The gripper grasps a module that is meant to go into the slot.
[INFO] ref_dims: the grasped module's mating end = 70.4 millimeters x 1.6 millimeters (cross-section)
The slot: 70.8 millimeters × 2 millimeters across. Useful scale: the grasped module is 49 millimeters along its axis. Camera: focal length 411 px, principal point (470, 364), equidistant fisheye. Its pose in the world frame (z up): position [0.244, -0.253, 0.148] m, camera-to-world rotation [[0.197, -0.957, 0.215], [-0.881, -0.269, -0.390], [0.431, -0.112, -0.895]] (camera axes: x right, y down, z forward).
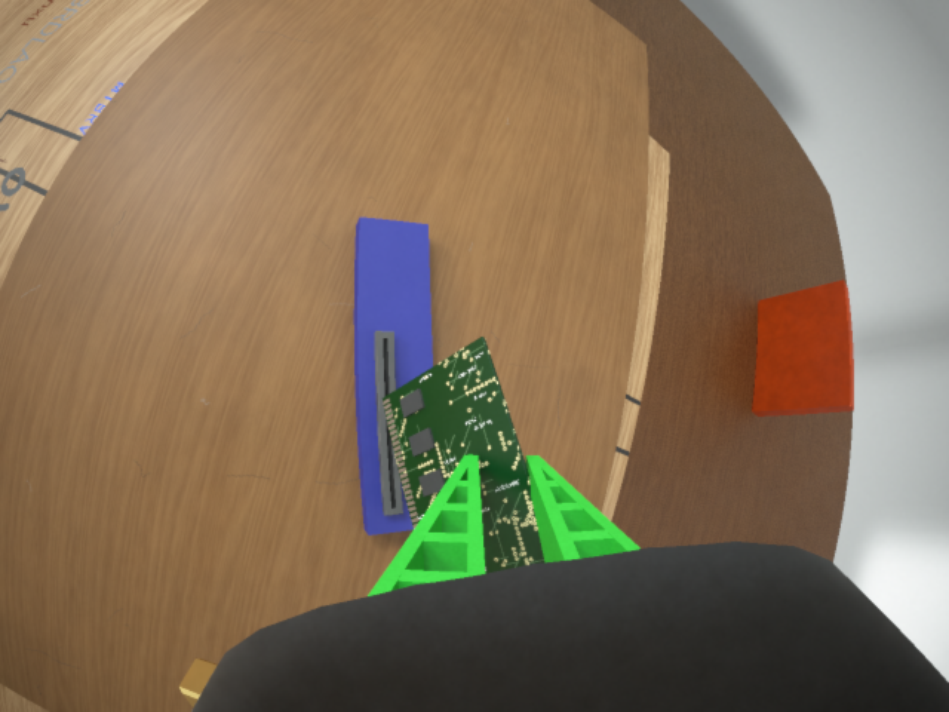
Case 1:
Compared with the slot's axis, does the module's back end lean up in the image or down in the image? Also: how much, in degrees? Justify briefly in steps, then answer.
Leading end at (404, 491)
30 mm back along its center line: (468, 467)
If it were straight, that would be at (435, 509)
The difference has a component of 36.7 px up in the image
At about 3.32 px/mm, that's 36.7 / 3.32 = 11.1 mm
Its back end leans asin(11.1 / 30) = 22° that way, so its leading end points down in the image
Final answer: 22° up
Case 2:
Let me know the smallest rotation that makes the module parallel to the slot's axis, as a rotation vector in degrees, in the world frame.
[-21, -28, 0]
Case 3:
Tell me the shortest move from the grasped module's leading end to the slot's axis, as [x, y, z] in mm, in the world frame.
[22.8, 4.3, 0.0]
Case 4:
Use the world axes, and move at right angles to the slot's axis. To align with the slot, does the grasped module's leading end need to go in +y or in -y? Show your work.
Move right ≈ 0.8 mm, along [0.22, -0.98, 0.00]
Move down in the image ≈ -23.2 mm, along [-0.98, -0.22, 0.00]
y: 0.8 × -0.98 + -23.2 × -0.22 = 4.3 mm
Final answer: +y
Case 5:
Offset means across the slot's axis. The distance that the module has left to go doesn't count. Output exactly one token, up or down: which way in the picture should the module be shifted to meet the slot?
up
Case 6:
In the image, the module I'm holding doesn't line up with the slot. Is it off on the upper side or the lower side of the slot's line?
lower
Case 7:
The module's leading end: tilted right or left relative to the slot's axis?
Left
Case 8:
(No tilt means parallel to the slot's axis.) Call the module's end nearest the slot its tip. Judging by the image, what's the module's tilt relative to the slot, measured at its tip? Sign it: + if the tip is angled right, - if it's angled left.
-26°
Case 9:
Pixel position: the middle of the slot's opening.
(388, 423)
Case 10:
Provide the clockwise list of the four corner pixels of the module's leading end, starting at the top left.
(382, 402), (385, 402), (431, 583), (428, 584)
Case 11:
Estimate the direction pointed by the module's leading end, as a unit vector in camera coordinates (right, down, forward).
[-0.74, 0.43, 0.51]
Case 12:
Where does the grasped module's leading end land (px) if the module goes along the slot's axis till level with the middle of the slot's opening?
(386, 480)
